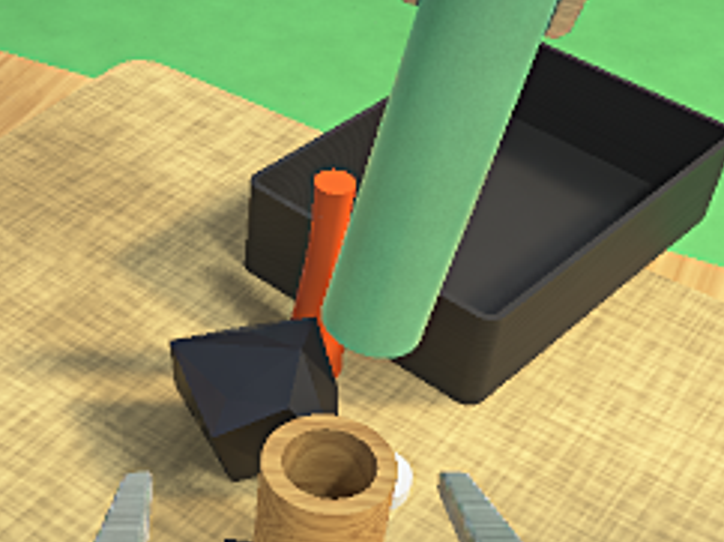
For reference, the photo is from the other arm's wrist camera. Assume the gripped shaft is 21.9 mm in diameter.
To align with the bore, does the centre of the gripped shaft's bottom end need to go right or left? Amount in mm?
Left, 4.1 mm
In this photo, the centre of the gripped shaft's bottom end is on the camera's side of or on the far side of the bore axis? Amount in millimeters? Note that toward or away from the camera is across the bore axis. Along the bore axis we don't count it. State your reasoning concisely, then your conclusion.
Leading end at [371, 322], bore at [329, 463]
Gap along the axis ≈ 35.9 mm
Pushed straight in, it lands at [351, 440]
Its miss has a component of 26.1 px away from the camera
Scale that way ≈ 3.11 px/mm
Offset = 26.1 / 3.11 = 8.4 mm
=> Far side, 8.4 mm
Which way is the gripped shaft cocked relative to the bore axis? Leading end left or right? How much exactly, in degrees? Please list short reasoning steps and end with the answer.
Leading end at [371, 322]
50 mm back along its center line: [444, 119]
If it were straight, that would be at [406, 114]
The difference has a component of 38.5 px right
At about 5.5 px/mm, that's 38.5 / 5.5 = 7.0 mm
Its upper end leans asin(7.0 / 50) = 8° that way, so its leading end points left
=> Left, 8 deg
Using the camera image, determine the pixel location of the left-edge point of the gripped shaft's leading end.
[321, 309]
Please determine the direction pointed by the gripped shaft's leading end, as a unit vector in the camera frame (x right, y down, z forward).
[-0.17, 0.66, 0.73]
